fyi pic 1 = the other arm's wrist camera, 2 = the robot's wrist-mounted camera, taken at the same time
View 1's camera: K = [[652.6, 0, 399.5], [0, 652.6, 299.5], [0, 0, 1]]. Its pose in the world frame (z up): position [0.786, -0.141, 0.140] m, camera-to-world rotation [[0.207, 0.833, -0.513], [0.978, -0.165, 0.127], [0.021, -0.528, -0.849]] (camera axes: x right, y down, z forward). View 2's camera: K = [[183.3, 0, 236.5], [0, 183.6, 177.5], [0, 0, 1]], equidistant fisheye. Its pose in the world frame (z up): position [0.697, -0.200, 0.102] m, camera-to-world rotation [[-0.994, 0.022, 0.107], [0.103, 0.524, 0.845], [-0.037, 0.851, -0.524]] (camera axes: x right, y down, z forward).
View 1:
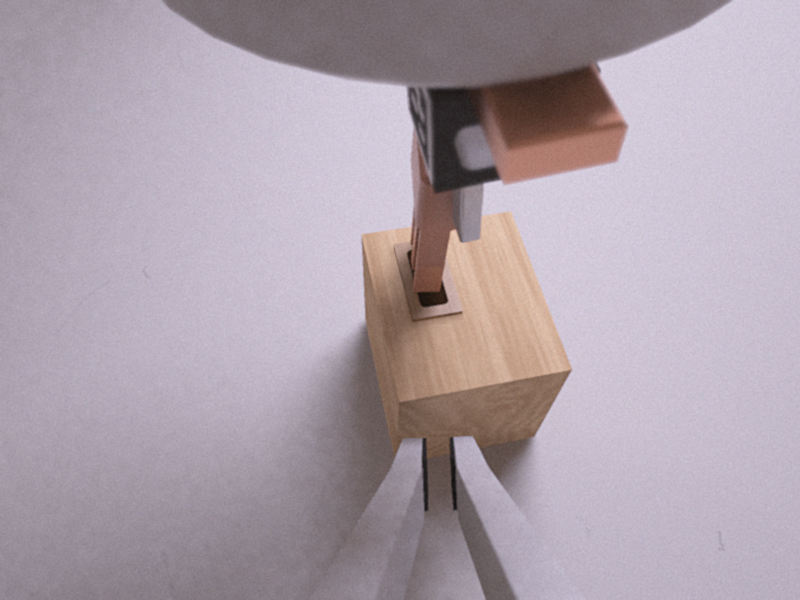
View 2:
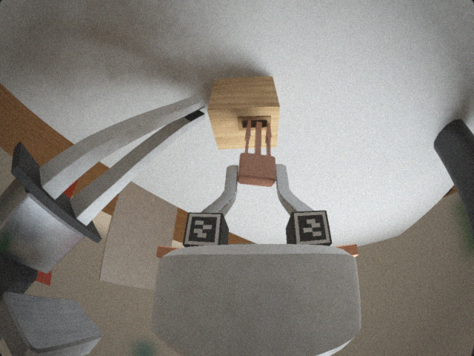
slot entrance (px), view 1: (427, 276)
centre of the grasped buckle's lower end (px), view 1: (424, 264)
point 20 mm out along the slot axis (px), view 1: (432, 227)
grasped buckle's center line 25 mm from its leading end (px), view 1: (432, 206)
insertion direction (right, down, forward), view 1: [-0.02, 0.53, 0.85]
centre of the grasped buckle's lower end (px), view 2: (258, 124)
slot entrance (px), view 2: (254, 123)
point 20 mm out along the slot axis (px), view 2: (255, 144)
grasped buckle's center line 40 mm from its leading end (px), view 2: (256, 171)
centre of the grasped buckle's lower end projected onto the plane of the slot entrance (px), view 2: (258, 123)
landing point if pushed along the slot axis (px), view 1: (424, 267)
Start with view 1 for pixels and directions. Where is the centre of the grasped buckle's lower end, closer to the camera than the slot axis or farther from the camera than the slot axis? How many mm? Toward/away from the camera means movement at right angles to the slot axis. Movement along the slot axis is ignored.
farther, 3 mm
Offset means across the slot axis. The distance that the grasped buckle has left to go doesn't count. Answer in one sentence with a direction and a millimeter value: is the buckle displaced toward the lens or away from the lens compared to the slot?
It is displaced 3 mm away from the lens.
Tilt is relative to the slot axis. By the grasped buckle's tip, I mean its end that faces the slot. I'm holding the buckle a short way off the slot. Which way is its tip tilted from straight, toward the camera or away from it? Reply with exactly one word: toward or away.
away
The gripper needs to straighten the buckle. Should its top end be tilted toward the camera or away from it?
away
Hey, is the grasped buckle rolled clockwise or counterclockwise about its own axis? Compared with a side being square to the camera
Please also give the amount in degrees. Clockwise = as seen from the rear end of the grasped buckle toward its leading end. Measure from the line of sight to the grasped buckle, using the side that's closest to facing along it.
counterclockwise, 10.5°
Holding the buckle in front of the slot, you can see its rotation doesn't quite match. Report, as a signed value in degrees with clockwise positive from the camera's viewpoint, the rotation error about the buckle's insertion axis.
+9.1 degrees
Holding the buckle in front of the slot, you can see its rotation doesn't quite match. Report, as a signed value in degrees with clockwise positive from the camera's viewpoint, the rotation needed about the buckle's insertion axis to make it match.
-9.1 degrees
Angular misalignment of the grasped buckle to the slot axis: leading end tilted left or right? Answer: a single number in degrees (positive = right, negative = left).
-1.4
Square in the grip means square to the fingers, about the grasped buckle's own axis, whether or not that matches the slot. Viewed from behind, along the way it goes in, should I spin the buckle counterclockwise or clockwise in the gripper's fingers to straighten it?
counterclockwise
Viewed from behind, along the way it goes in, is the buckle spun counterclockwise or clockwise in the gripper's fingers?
clockwise
